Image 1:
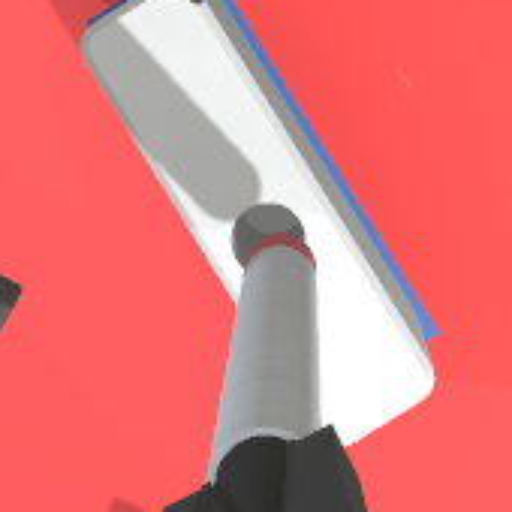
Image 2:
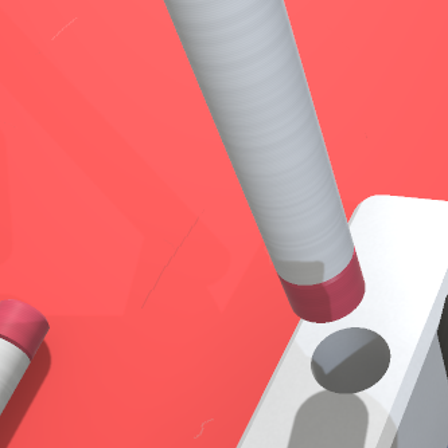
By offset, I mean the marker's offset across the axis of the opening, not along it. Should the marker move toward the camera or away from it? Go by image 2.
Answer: toward
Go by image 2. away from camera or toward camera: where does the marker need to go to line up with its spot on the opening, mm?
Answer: toward camera, 3.1 mm
